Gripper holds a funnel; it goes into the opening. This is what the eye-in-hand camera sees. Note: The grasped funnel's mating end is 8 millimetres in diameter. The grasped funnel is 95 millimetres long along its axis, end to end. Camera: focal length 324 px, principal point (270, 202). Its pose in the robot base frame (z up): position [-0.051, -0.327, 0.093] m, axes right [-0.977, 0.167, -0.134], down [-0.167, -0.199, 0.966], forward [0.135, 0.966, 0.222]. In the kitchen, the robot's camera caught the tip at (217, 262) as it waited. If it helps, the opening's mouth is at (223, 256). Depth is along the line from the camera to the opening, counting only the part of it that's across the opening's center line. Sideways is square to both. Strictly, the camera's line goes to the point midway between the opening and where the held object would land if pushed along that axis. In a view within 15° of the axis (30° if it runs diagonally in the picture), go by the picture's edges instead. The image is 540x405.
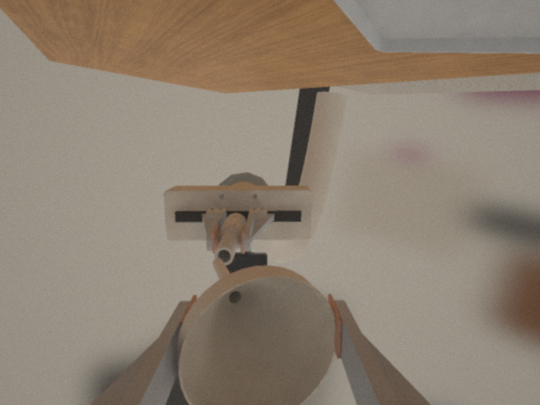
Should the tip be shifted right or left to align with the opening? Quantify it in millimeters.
Right, 2.3 mm

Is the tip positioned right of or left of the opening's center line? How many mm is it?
Left, 2.3 mm

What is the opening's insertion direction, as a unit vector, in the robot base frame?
[0.17, 0.98, 0.04]
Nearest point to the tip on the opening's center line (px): (221, 262)
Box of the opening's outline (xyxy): [217, 249, 230, 262]

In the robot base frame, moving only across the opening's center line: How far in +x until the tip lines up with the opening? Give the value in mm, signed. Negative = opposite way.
-2.6

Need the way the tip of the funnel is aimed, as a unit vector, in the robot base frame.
[0.48, 0.87, 0.08]
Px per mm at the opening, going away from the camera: 1.4
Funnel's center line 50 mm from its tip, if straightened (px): (202, 300)

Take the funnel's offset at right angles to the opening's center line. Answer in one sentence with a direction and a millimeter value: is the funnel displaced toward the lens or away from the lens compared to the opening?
It is displaced 1.5 mm away from the lens.

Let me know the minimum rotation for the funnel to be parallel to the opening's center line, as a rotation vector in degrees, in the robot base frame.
[-2, 0, 19]
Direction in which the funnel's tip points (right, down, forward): [-0.33, -0.18, 0.93]

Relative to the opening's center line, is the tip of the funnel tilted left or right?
Left

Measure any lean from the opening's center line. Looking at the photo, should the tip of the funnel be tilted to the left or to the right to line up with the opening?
To the right.
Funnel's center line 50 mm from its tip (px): (235, 298)
